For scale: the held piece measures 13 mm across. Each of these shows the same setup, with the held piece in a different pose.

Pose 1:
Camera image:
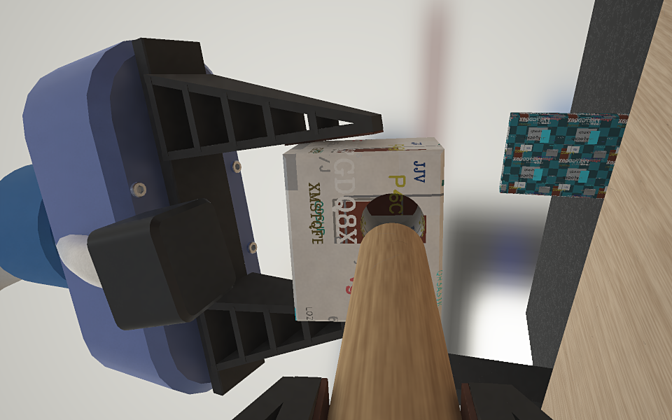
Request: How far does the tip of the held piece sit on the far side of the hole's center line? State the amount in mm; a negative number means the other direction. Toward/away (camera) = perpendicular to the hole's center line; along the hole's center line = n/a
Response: -1
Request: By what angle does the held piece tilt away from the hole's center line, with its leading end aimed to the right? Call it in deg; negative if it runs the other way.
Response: 0
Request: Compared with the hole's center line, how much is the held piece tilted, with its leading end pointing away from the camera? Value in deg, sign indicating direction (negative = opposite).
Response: 0
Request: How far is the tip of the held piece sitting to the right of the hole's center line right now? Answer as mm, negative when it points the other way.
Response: 0
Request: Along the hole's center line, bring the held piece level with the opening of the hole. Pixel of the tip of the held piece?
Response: [391, 222]

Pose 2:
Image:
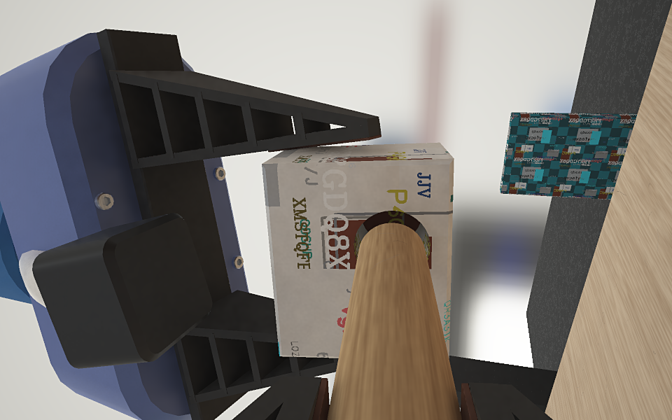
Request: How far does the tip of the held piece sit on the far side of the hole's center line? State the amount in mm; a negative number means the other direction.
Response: 0
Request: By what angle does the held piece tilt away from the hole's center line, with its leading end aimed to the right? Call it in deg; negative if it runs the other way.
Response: 0
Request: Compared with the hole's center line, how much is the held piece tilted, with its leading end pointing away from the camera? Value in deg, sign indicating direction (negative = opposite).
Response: 0
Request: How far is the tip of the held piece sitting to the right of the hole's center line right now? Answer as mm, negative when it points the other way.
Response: 0
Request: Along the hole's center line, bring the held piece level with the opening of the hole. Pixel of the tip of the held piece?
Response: [391, 247]

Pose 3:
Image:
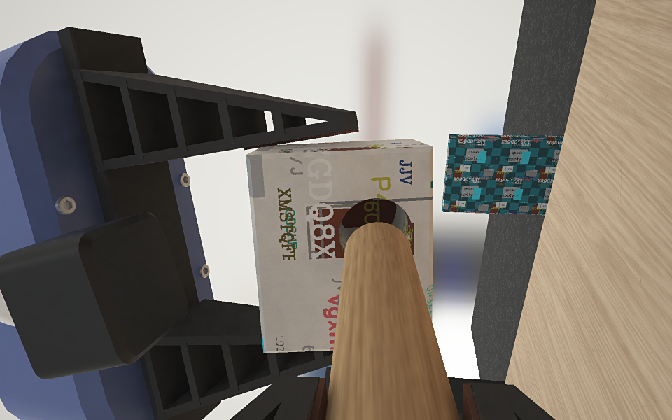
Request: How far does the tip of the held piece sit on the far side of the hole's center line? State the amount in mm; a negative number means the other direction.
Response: 2
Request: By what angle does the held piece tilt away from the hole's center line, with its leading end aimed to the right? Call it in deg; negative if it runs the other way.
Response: 5
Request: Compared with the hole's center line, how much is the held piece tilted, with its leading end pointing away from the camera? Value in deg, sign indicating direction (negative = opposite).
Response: -2
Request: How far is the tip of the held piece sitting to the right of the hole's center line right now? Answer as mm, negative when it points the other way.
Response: -1
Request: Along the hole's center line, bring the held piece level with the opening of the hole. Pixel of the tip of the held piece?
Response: [374, 243]

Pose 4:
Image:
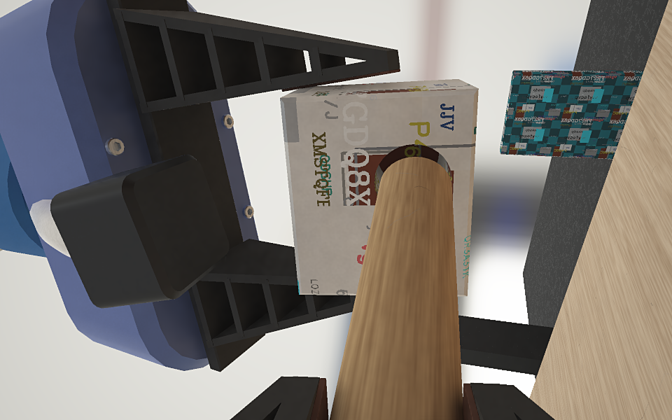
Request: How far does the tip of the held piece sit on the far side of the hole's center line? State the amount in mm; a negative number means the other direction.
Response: -2
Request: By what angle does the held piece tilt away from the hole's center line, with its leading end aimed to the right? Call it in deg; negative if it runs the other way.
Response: 8
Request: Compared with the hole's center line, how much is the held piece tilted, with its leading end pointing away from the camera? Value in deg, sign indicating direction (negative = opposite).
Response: -12
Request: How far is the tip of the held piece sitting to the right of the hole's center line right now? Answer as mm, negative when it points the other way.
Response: 0
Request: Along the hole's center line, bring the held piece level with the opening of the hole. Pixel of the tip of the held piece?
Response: [412, 174]

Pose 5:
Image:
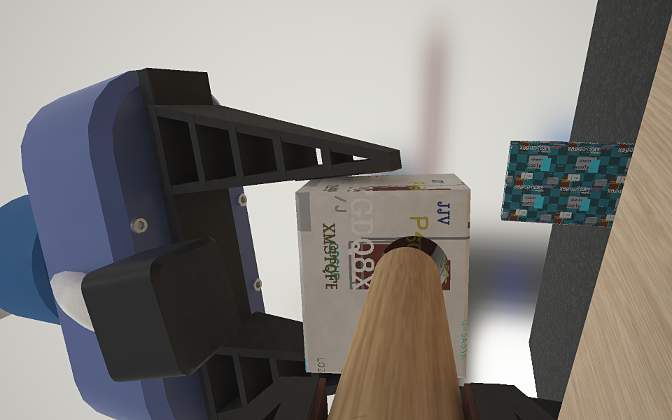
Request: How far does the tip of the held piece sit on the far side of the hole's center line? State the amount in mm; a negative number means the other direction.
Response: -2
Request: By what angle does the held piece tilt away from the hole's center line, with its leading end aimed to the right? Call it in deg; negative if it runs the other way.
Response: 3
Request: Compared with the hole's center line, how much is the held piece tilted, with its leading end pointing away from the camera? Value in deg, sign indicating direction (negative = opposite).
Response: 3
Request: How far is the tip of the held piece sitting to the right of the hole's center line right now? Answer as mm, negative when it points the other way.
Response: -2
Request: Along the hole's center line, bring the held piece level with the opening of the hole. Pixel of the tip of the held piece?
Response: [404, 260]

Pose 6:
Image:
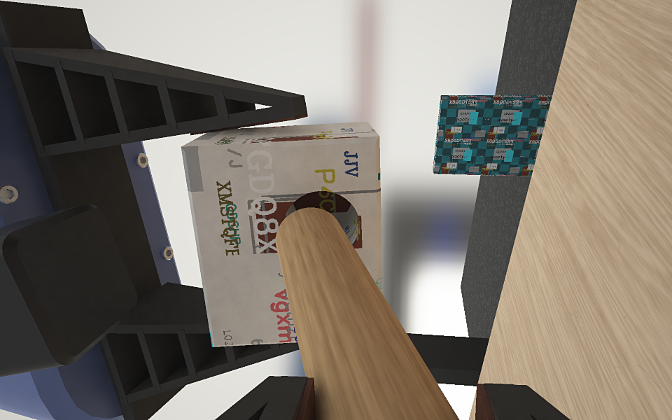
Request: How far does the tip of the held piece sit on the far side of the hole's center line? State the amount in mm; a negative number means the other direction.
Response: 1
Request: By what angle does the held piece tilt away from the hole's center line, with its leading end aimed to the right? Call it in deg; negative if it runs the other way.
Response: -11
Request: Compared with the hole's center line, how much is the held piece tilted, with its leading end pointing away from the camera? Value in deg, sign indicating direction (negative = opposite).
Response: -2
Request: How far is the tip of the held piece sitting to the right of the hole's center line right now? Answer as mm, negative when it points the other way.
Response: -3
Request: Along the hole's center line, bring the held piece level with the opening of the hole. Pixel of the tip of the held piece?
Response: [309, 230]
